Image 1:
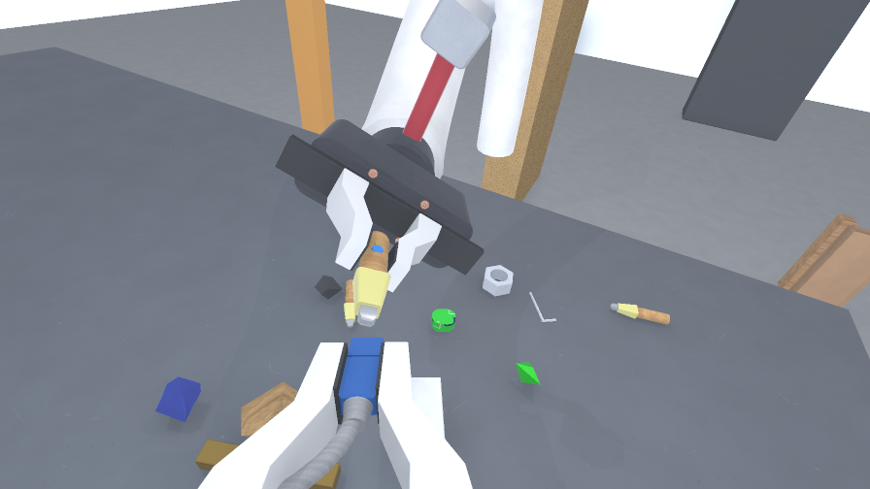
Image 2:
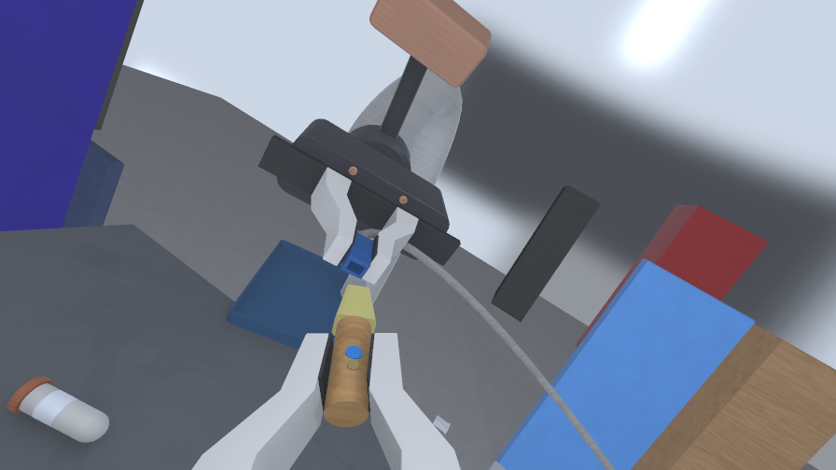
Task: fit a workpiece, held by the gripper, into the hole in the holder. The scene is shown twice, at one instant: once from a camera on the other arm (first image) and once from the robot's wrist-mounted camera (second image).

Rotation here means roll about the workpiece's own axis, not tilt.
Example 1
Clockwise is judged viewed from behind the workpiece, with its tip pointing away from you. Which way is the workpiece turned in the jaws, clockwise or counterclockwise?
Clockwise
